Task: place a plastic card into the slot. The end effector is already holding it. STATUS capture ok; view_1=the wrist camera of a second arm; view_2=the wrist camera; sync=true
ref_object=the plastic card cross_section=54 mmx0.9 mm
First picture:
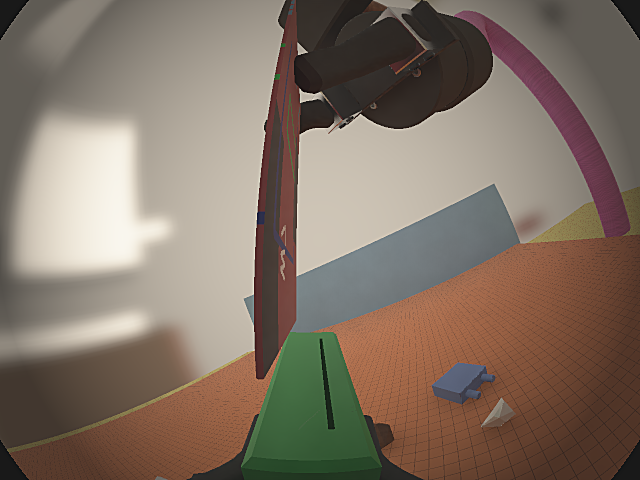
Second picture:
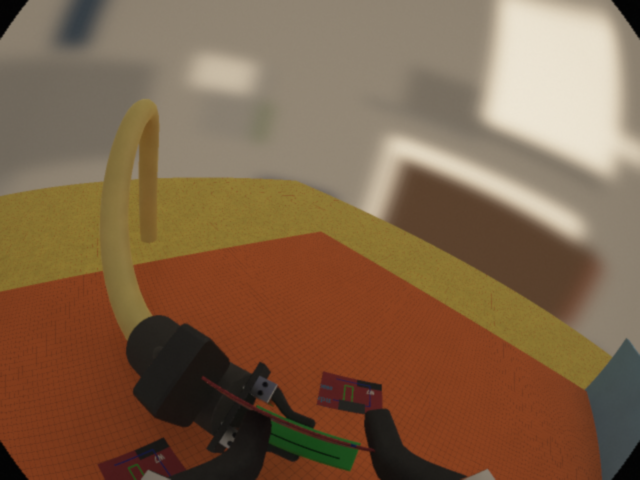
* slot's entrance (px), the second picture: (298,445)
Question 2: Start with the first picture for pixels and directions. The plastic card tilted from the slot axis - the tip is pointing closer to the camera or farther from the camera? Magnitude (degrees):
7° closer
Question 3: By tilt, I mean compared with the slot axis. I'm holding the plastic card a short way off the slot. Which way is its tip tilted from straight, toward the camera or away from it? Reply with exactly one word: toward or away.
toward
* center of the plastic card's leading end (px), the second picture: (284,425)
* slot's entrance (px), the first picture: (324,368)
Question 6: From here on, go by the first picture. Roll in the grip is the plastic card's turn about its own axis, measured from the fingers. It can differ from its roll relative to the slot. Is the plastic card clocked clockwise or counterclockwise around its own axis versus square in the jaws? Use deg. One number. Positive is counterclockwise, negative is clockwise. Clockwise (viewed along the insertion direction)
-22
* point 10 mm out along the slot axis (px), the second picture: (297,445)
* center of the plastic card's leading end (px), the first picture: (286,336)
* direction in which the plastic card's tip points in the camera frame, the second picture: [-0.15, 0.71, 0.69]
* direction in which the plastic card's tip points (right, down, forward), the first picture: [0.01, 0.98, -0.21]
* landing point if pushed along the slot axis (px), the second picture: (286,426)
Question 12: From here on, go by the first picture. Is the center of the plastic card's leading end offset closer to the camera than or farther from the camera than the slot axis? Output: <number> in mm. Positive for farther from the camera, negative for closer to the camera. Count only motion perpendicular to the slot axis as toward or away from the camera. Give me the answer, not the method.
-11.7
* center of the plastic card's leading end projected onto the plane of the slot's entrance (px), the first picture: (288,389)
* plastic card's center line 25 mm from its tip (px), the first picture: (286,225)
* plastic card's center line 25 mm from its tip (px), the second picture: (285,425)
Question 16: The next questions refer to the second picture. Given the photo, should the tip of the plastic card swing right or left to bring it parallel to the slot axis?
right
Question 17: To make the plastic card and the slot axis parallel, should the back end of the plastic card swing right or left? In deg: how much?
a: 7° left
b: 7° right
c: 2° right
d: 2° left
a
